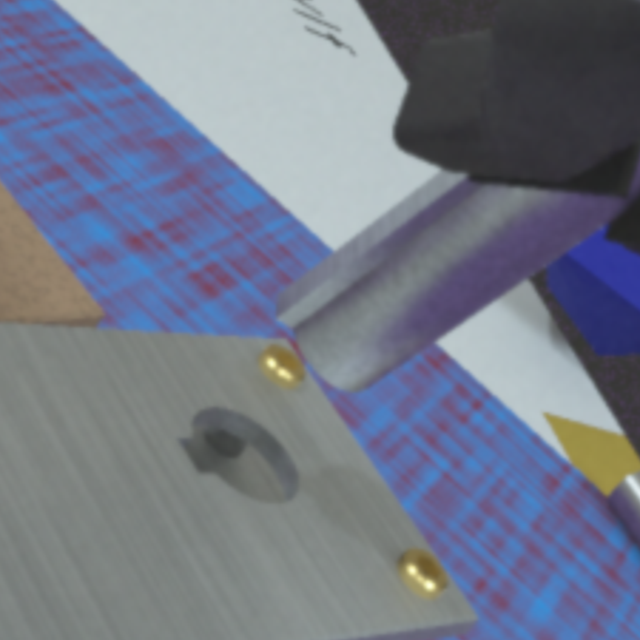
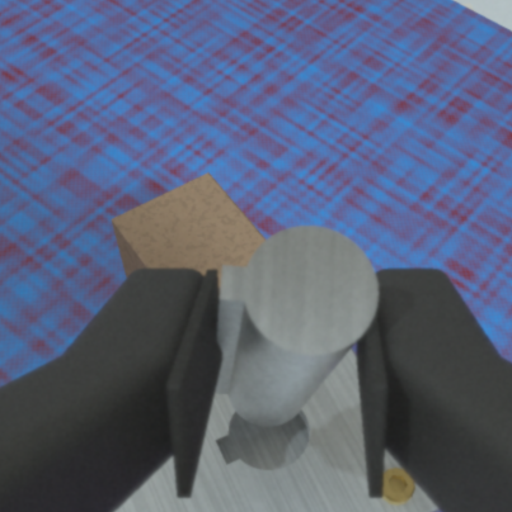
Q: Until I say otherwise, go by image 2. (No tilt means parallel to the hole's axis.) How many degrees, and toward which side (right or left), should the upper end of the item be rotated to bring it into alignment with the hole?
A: 4° to the left
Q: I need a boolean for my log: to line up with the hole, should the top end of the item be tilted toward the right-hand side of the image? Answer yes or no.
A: no
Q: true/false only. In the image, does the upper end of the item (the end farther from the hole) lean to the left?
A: false
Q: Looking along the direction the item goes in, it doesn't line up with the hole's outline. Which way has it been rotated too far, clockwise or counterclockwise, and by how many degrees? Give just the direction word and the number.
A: clockwise 27
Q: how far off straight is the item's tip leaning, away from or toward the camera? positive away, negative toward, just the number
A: +16°
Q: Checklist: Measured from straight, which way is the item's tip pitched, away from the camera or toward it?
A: The tip is pitched 16° away from the camera.
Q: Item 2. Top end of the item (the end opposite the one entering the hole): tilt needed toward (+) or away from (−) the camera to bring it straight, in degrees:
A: -16°
